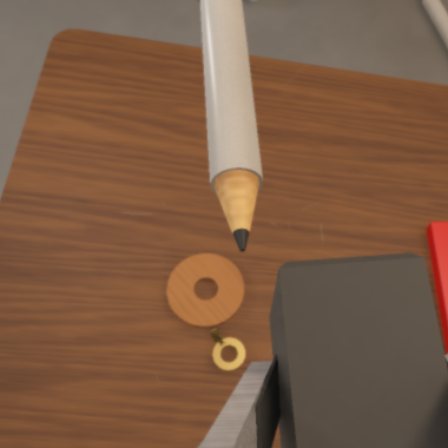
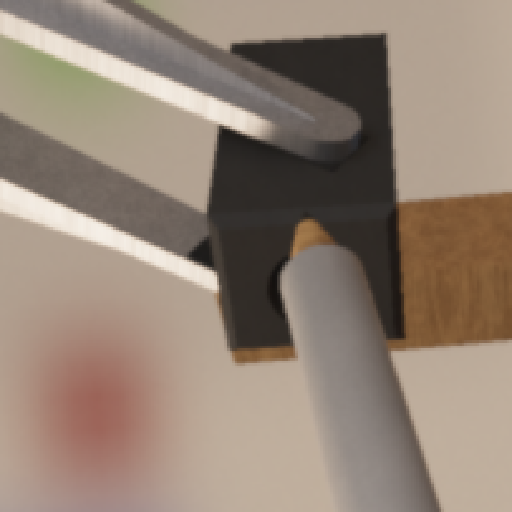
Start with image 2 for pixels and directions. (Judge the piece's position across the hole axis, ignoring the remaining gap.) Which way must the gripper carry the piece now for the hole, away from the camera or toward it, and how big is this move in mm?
Away from the camera, 23 mm.
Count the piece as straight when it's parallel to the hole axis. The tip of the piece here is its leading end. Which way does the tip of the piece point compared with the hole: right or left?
Left
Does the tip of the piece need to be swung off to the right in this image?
Yes.
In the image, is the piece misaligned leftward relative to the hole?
Yes
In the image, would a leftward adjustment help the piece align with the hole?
No
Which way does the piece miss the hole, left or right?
left
